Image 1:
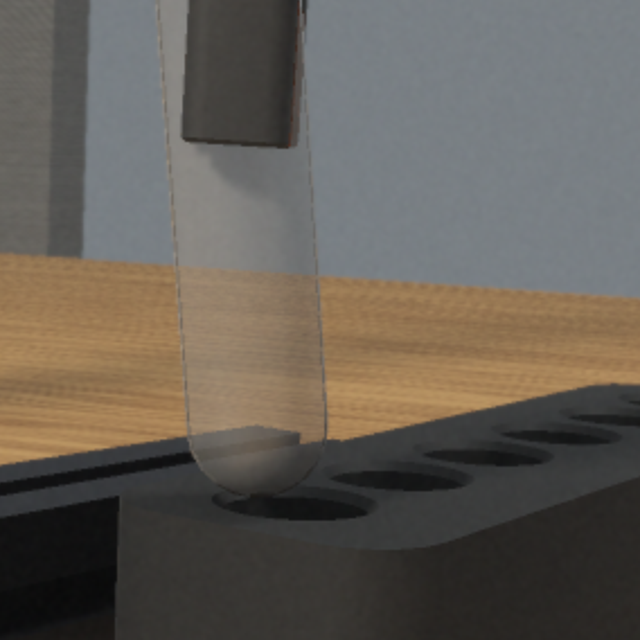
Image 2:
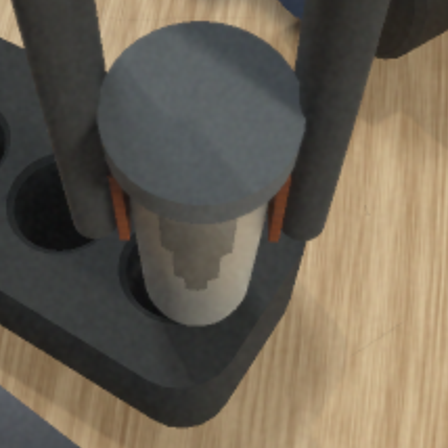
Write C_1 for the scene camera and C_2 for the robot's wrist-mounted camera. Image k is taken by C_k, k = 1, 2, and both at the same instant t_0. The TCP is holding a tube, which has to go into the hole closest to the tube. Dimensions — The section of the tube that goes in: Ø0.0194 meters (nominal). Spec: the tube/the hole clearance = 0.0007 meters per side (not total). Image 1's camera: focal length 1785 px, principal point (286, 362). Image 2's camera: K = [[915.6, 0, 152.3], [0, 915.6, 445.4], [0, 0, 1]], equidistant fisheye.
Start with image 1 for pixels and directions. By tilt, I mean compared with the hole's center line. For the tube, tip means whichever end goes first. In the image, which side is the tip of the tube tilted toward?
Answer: Right
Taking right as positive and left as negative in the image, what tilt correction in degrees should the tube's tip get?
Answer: -6°
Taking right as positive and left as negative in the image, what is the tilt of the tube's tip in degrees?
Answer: 6°
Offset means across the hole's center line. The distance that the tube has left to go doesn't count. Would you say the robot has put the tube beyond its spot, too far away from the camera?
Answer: No
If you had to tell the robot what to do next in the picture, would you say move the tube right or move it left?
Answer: I'd say move it right.
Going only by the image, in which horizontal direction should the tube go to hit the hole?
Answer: Rightward
